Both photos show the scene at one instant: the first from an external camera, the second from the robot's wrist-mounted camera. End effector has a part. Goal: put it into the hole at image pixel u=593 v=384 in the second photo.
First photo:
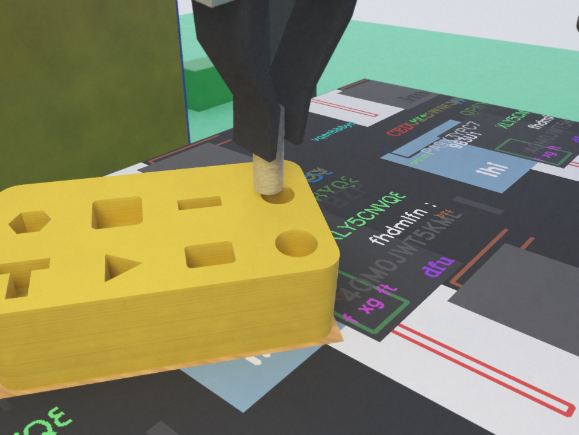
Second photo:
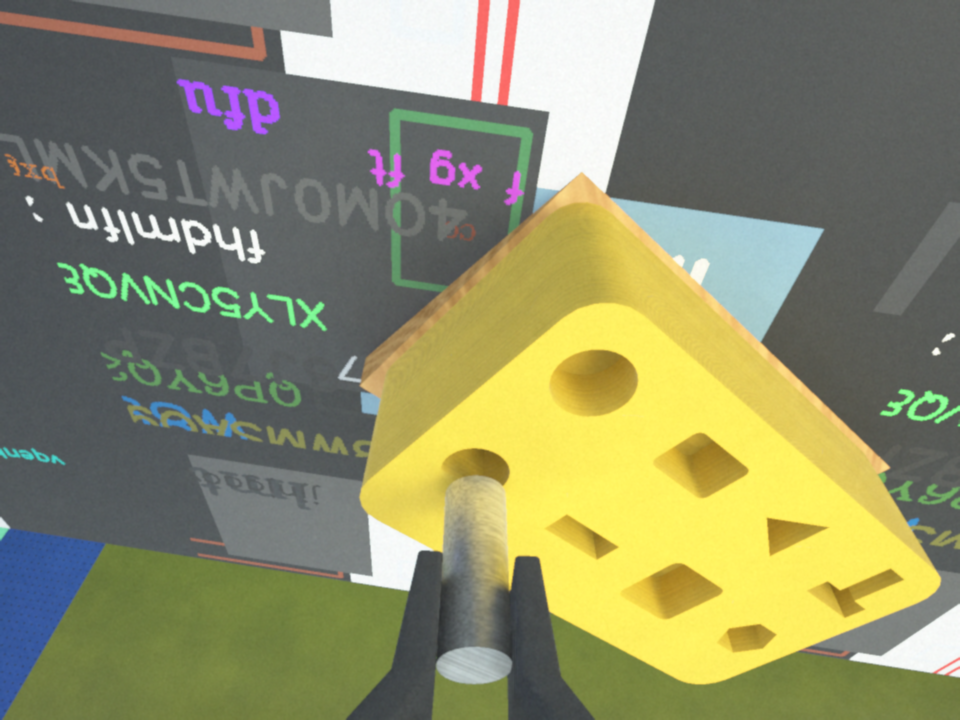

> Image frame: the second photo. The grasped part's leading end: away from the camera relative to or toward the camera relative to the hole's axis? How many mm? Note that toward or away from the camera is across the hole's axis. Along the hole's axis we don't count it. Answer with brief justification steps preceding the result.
The second photo: tip at [475, 495], hole at [593, 384]
The first photo: tip at [268, 186], hole at [296, 243]
Let g be the gap along the axis, d the offset away from the second photo's camera, and s the offset to the right in the second photo
s ≈ -25.4 mm
In the second photo it looks 19.8 mm out along the axis: 0.66 g + 0.74 d + 0.12 s = 19.8
In the first photo it looks -13.7 mm across the axis (right is positive): -0.89 d - 0.46 s = -13.7
Solving: g = 2.6 mm, d = 28.5 mm
Final answer: 28.5 mm away
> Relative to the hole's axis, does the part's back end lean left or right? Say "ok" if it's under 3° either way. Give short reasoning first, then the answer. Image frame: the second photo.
Tip at [475, 495]
30 mm back along its center line: [474, 623]
If it were straight, that would be at [471, 623]
The difference has a component of 3.6 px right
At about 5.41 px/mm, that's 3.6 / 5.41 = 0.7 mm
Its back end leans asin(0.7 / 30) = 1° that way, so its tip points left
Final answer: ok
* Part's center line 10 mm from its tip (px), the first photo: [268, 167]
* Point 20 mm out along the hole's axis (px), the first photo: [298, 202]
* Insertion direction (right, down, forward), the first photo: [-0.03, 0.80, 0.60]
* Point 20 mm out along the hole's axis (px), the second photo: [607, 461]
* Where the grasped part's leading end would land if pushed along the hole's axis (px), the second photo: [475, 487]
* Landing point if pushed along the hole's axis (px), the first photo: [268, 190]
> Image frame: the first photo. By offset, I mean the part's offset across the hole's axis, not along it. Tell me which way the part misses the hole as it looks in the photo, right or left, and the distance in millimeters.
Left, 12.4 millimeters
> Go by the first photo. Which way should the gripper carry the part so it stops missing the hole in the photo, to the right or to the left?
It should carry it to the right.
